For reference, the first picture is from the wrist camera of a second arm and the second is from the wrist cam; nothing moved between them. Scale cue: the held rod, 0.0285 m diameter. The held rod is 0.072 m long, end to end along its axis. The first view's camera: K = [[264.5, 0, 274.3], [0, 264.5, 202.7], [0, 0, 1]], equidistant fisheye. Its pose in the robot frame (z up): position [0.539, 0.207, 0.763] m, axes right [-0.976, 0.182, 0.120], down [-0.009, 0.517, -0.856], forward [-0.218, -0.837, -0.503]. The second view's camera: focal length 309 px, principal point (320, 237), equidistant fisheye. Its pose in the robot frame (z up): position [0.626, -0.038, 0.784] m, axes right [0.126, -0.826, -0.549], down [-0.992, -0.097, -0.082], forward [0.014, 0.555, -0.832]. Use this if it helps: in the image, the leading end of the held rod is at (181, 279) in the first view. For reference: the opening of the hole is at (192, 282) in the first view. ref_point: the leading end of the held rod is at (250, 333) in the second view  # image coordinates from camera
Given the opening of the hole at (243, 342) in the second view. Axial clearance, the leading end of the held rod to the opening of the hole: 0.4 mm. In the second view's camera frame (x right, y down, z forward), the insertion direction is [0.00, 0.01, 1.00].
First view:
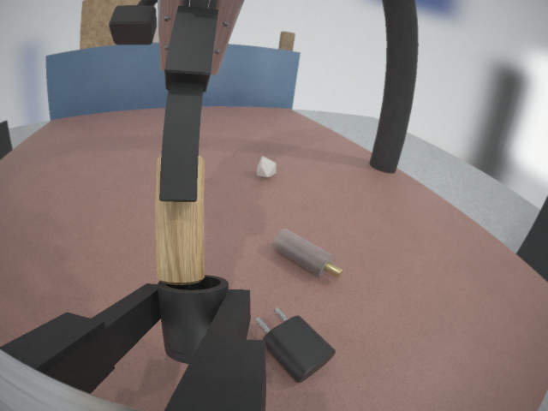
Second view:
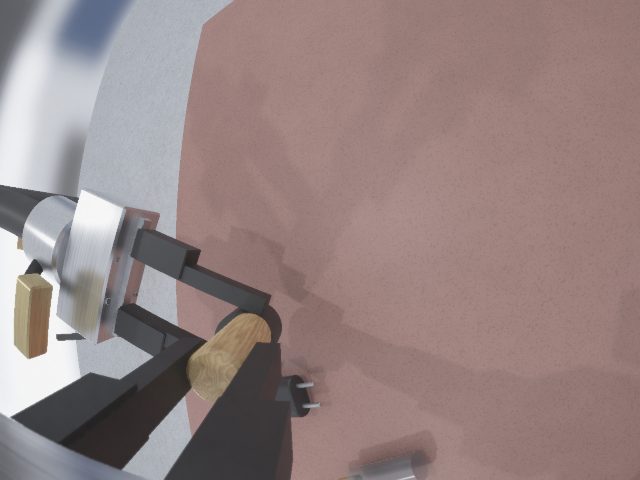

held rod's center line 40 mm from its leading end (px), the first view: (179, 211)
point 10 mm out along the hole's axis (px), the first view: (192, 265)
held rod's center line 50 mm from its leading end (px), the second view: (228, 361)
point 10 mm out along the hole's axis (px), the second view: (239, 347)
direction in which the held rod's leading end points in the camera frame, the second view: [0.00, 0.01, 1.00]
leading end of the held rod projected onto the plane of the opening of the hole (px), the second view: (250, 333)
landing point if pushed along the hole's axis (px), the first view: (181, 280)

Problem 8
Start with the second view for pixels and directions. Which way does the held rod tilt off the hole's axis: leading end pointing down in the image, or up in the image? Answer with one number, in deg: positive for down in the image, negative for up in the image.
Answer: 0

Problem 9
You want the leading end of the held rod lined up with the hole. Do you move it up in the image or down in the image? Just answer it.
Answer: down

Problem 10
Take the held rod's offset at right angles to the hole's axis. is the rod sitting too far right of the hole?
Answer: yes
